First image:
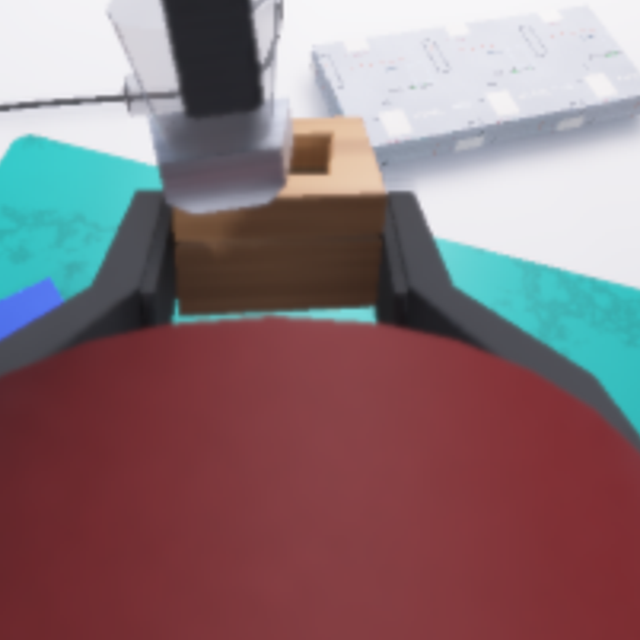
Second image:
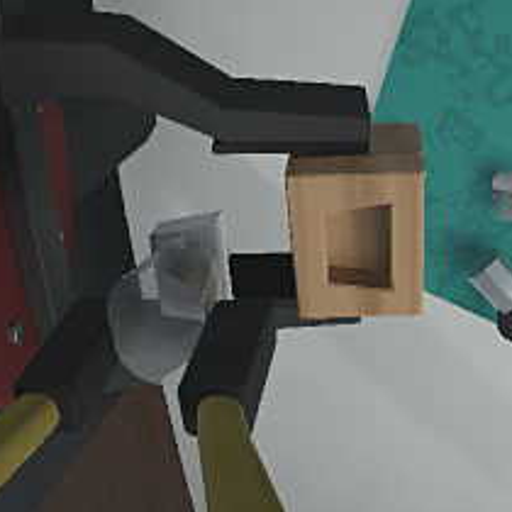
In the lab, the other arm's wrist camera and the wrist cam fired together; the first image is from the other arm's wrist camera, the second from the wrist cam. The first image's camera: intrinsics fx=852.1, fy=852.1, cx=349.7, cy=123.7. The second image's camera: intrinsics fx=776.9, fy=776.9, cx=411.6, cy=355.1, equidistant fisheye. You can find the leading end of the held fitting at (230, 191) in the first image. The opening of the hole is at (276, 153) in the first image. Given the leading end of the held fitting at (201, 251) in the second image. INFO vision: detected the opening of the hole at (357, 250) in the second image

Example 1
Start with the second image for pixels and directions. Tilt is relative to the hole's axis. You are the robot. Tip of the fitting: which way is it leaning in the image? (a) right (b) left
a

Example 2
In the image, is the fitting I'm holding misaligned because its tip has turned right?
Yes

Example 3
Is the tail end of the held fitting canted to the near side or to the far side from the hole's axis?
Near side

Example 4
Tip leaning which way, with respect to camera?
Away from the camera.

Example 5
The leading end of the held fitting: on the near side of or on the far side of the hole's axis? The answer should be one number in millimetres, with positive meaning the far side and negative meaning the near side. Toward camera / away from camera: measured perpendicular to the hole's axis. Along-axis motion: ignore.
-1
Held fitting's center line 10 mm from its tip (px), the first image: (218, 126)
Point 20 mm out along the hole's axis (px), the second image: (355, 314)
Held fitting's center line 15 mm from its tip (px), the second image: (179, 291)
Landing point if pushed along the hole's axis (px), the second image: (211, 219)
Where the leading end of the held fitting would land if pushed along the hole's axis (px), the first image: (231, 259)
